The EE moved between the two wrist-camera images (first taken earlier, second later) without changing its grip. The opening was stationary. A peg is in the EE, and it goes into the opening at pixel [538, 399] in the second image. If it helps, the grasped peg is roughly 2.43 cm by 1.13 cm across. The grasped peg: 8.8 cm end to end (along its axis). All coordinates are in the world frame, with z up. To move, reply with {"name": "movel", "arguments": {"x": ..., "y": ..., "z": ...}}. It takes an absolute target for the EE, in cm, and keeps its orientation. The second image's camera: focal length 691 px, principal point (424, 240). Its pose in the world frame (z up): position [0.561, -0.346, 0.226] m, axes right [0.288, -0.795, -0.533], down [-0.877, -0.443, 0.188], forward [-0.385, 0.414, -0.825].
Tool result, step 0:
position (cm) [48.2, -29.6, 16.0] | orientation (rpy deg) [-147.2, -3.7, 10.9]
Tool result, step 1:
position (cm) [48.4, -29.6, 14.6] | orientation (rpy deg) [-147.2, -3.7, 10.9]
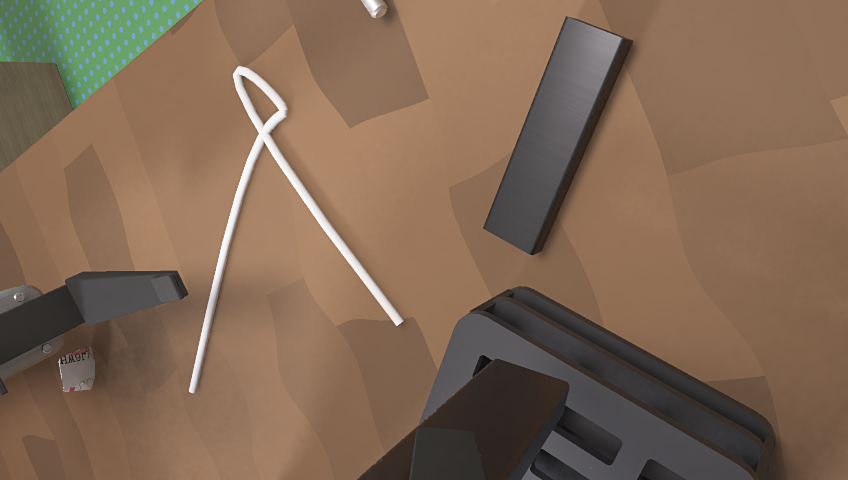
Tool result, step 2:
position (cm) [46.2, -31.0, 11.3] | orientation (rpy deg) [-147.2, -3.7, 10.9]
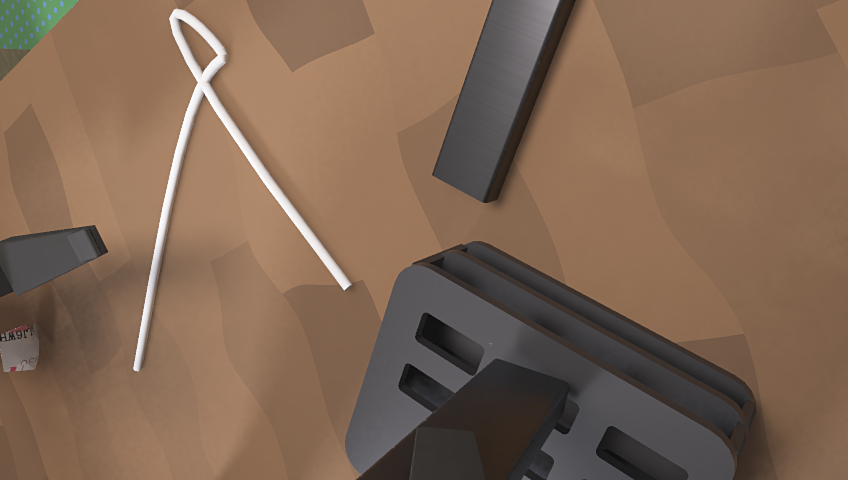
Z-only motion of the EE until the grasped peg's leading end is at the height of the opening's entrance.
{"name": "movel", "arguments": {"x": 46.2, "y": -31.0, "z": 10.9}}

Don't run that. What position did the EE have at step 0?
[48.2, -29.6, 16.0]

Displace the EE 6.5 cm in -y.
{"name": "movel", "arguments": {"x": 46.2, "y": -37.5, "z": 11.3}}
